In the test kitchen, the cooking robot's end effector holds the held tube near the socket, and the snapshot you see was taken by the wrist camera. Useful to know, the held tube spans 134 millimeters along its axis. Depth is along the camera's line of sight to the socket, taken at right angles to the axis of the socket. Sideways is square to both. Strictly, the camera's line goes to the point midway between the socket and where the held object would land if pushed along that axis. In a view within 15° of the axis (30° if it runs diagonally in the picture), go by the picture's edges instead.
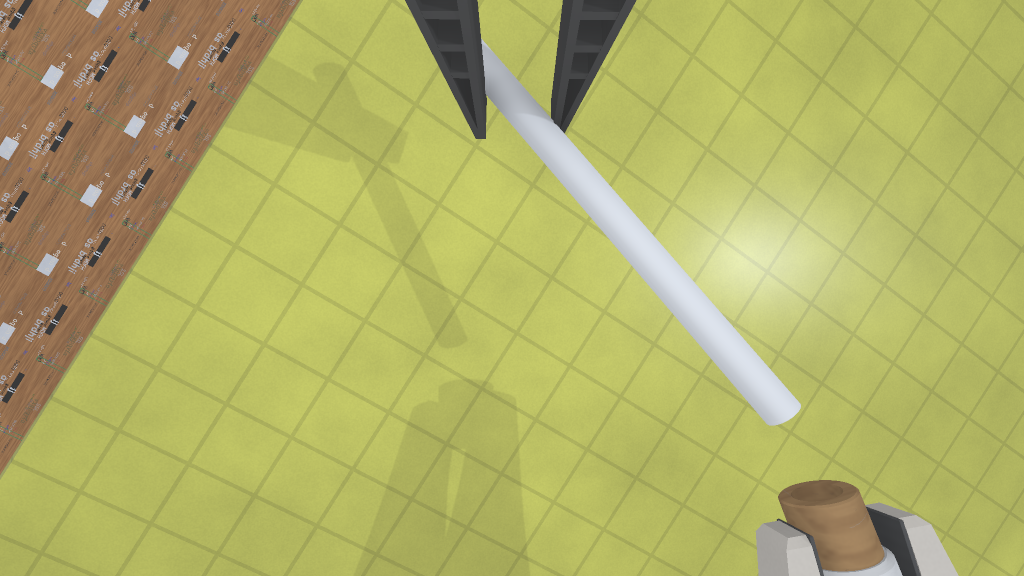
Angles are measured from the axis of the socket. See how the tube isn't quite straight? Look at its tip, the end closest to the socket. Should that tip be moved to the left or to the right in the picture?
Left

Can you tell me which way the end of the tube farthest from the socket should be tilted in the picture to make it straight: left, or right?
Right

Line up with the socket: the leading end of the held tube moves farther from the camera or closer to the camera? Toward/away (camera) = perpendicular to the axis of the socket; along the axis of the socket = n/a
Farther

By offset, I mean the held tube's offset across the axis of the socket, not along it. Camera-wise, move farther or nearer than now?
Farther

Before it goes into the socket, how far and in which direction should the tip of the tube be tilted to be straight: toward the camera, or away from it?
12° toward the camera
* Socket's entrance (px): [816, 492]
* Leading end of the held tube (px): [783, 413]
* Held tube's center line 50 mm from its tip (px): [642, 251]
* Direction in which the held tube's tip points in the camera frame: [0.61, 0.78, -0.15]
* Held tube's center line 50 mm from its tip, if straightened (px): [707, 219]
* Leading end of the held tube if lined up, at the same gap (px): [783, 409]
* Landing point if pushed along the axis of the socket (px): [816, 499]
